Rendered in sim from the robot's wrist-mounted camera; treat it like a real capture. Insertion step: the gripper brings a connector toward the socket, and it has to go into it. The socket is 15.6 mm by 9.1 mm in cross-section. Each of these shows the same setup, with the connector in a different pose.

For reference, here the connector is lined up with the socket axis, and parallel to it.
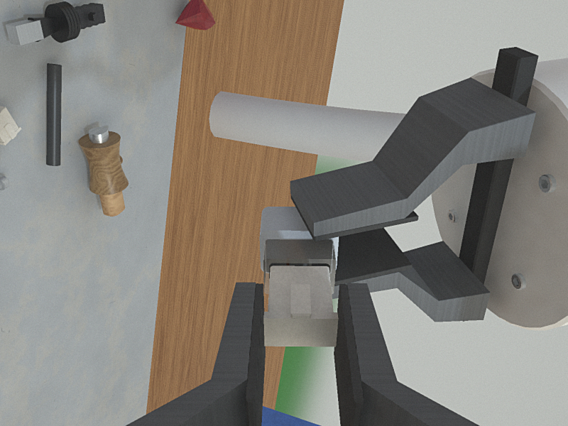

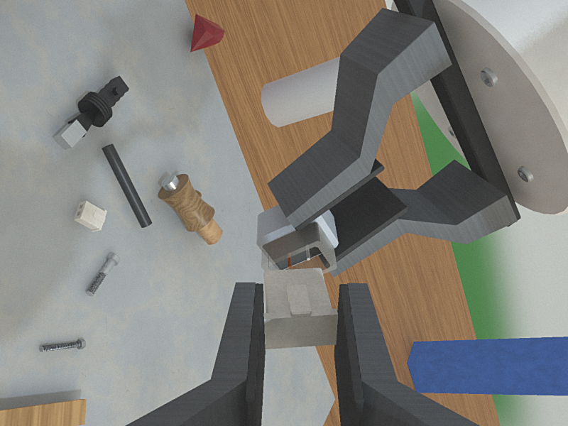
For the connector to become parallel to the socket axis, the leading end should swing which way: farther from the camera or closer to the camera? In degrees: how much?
Closer, 8°

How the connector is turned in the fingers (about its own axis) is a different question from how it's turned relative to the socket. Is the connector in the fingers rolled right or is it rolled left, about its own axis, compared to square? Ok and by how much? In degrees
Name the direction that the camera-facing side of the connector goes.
Left, 1°

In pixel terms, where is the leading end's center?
[292, 282]

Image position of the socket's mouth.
[299, 266]

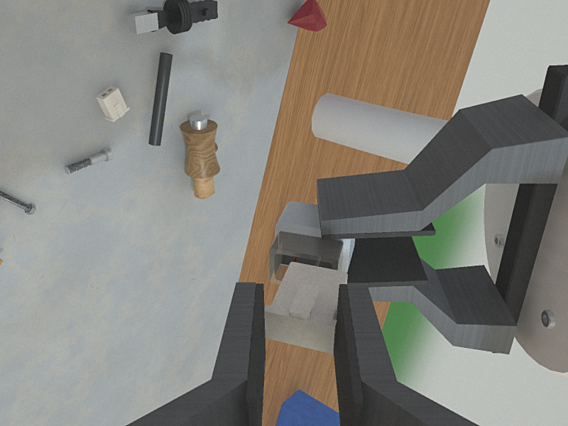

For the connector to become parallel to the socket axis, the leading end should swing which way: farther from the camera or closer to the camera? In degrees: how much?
Farther, 2°

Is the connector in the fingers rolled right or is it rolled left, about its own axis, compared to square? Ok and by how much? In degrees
Left, 1°

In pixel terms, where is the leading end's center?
[318, 278]

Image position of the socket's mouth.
[302, 271]

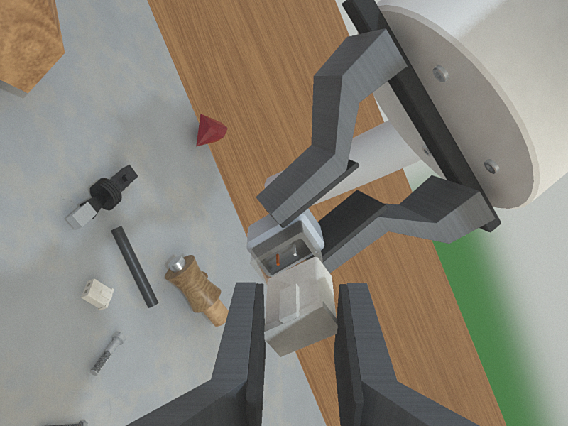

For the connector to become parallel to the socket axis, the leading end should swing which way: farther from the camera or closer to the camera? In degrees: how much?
Farther, 9°

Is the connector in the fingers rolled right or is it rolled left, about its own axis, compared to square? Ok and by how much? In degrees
Left, 32°

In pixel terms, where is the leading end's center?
[299, 278]

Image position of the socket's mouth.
[286, 262]

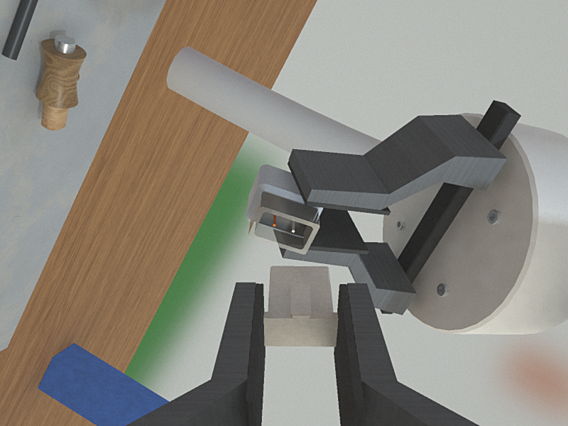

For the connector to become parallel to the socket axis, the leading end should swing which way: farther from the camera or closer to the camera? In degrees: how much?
Closer, 1°

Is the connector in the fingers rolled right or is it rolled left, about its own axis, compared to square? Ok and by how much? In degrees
0°

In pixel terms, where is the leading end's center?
[299, 278]

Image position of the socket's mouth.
[283, 231]

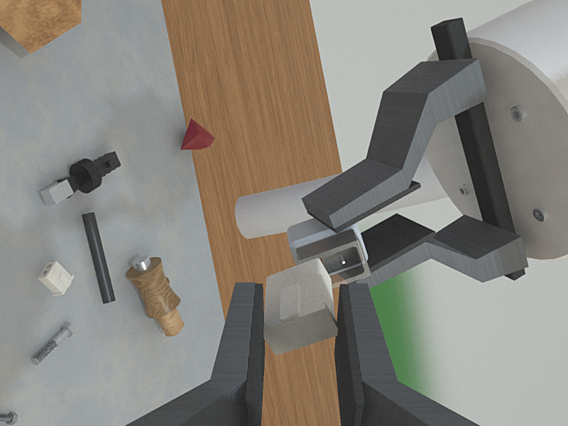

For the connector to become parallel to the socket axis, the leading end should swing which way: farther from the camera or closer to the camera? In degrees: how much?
Farther, 11°

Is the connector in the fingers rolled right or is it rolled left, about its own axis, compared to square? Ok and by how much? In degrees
Left, 26°

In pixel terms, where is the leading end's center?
[298, 278]

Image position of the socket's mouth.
[334, 268]

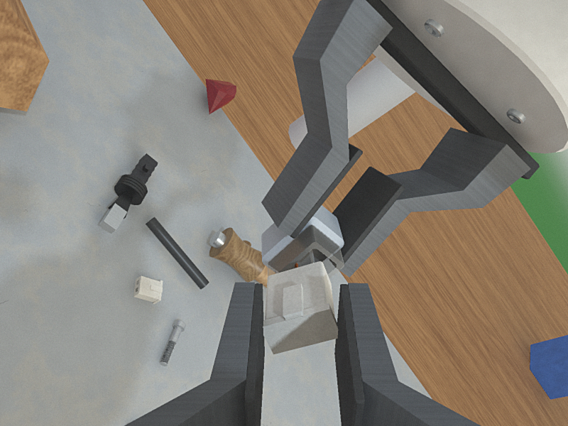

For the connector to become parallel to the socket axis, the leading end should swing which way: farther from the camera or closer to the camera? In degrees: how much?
Closer, 1°

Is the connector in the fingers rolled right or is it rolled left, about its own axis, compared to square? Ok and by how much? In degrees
Left, 20°

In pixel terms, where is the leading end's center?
[299, 280]

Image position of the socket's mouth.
[306, 274]

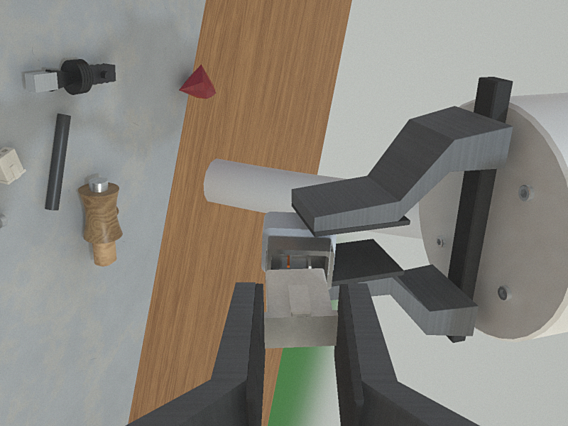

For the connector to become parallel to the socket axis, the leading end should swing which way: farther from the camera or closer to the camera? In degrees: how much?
Farther, 6°

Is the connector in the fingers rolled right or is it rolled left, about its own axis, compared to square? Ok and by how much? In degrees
0°

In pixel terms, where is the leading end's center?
[294, 281]

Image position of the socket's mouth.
[299, 269]
